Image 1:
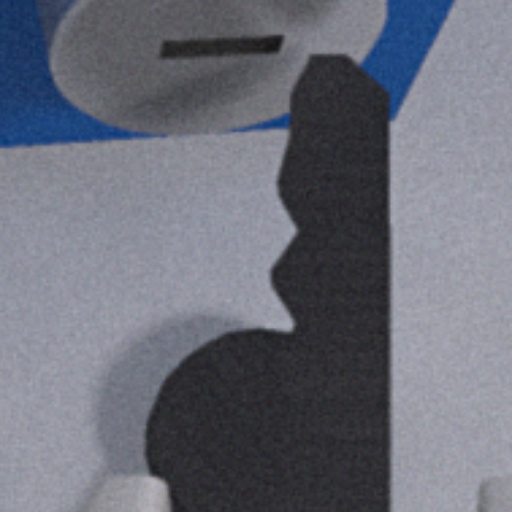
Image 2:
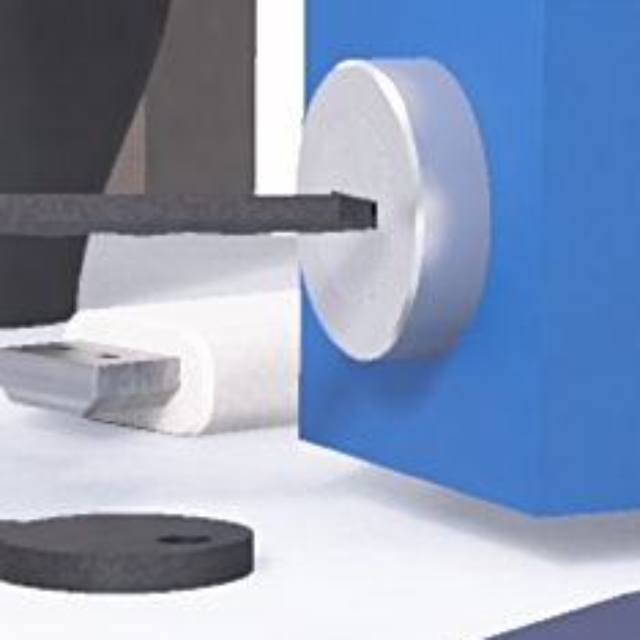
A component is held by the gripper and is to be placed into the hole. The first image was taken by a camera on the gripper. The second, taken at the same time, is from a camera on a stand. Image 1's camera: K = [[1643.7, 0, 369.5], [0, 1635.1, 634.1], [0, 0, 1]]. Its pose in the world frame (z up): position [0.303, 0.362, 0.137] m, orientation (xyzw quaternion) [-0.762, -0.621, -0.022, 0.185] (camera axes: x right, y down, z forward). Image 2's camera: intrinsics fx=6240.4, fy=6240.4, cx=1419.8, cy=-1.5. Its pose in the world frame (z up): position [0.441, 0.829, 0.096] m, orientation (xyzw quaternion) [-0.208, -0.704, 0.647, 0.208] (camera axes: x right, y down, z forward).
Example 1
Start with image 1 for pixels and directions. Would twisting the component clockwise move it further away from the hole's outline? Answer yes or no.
No
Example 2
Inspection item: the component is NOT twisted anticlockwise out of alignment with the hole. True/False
False
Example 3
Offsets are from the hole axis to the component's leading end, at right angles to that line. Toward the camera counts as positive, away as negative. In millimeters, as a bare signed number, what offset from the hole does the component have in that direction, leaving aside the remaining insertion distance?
-2.0
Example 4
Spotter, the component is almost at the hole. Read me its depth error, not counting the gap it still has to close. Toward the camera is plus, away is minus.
-2.0 mm
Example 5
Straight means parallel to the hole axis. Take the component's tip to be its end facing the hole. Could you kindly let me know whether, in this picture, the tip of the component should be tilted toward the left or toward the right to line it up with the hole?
The tip should be tilted toward the left.
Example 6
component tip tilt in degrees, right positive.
13
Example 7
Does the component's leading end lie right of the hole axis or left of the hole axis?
Right
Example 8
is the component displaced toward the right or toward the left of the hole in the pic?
toward the right
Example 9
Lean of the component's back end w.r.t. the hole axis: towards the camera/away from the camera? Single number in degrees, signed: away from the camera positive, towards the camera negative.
-5
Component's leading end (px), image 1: (329, 63)
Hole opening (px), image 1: (222, 46)
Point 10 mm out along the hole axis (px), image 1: (254, 180)
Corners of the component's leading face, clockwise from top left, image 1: (310, 54), (347, 54), (347, 72), (311, 72)
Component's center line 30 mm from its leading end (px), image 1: (325, 475)
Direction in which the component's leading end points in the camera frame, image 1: [0.00, -0.96, 0.27]
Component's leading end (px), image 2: (368, 214)
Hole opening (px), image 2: (354, 210)
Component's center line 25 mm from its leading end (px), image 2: (30, 216)
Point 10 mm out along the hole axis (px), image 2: (231, 215)
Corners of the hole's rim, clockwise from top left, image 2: (331, 190), (377, 201), (377, 230), (330, 218)
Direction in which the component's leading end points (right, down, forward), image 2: [0.94, 0.01, 0.35]
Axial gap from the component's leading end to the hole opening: 0.20 cm
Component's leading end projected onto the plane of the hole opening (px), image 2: (393, 213)
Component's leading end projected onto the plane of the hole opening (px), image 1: (322, 37)
